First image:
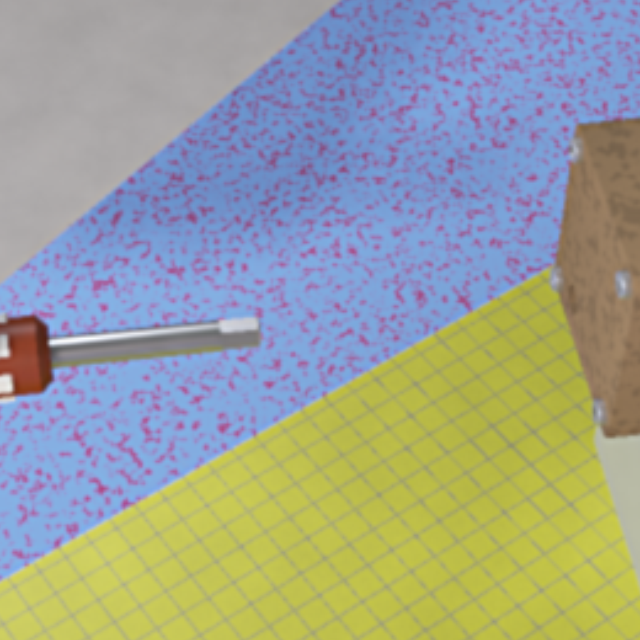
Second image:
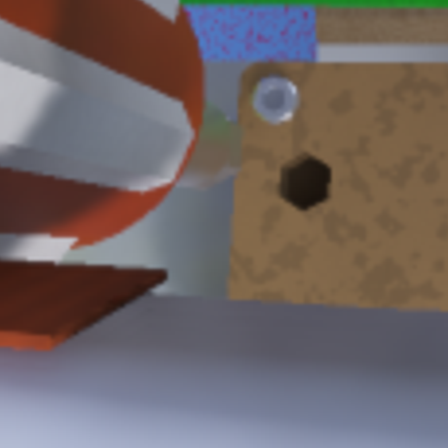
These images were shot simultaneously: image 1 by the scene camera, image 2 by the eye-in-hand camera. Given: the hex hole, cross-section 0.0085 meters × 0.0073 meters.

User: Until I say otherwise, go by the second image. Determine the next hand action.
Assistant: It's lined up and straight, so push it straight in.
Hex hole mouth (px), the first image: [572, 299]
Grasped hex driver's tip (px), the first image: [260, 331]
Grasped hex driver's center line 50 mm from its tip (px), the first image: [61, 351]
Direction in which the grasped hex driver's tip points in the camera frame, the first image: [0.99, -0.10, 0.04]
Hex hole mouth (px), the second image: [304, 181]
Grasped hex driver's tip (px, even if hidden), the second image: [207, 148]
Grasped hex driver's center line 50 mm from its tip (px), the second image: [75, 100]
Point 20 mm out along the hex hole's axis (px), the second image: [286, 175]
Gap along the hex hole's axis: 80 mm
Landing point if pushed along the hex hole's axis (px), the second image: [304, 181]
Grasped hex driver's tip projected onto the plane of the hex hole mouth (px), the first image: [572, 299]
